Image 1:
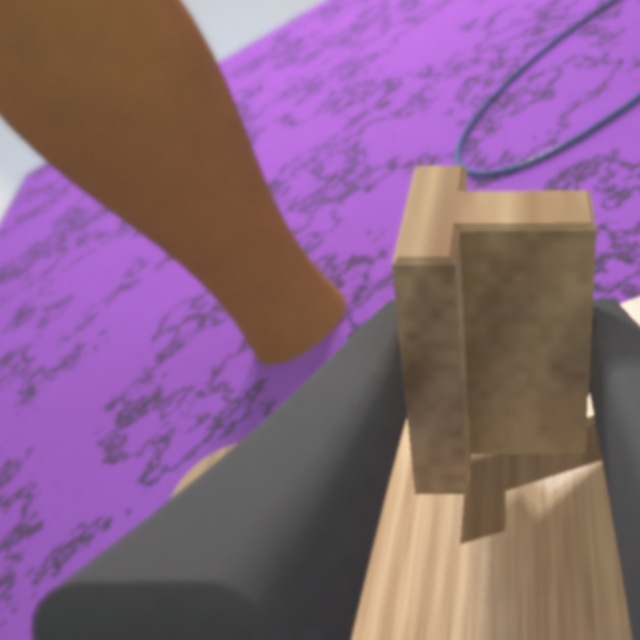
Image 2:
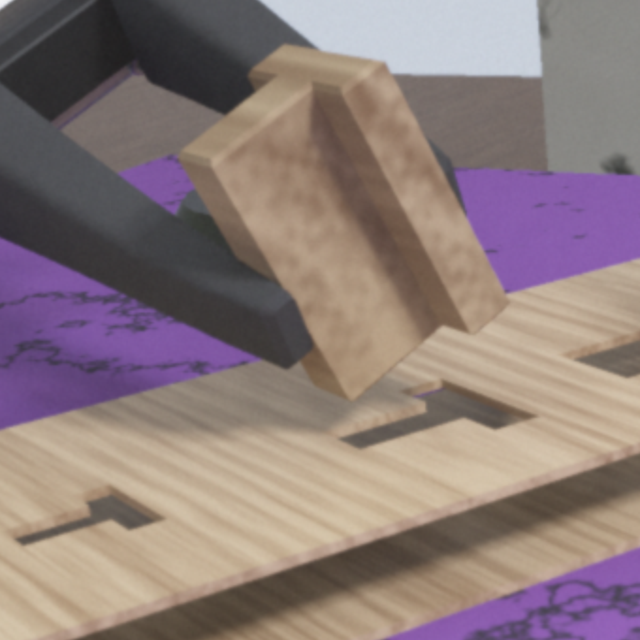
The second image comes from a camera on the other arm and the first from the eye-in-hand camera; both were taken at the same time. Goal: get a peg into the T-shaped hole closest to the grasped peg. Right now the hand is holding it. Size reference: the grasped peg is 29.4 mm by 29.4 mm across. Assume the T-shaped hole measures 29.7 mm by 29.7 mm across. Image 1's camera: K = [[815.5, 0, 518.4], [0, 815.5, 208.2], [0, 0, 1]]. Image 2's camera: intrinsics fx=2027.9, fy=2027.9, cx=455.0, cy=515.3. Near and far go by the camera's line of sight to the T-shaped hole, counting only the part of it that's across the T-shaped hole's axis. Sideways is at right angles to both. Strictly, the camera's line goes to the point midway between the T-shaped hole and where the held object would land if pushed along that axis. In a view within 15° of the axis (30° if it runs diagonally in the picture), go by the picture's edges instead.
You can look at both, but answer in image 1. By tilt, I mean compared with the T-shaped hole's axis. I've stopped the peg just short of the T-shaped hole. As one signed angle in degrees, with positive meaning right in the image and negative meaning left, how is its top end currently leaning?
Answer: 23°
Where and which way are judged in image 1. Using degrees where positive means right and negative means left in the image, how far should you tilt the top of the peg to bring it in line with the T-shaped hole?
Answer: -23°
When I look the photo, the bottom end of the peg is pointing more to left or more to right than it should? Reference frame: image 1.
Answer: left
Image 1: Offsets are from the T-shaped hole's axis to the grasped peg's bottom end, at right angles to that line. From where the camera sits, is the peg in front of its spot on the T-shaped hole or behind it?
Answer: in front
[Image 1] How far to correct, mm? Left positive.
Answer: -2.0 mm
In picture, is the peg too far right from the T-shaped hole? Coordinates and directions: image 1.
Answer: No
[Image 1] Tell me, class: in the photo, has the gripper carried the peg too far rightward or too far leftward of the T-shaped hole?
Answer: It has carried it too far leftward.
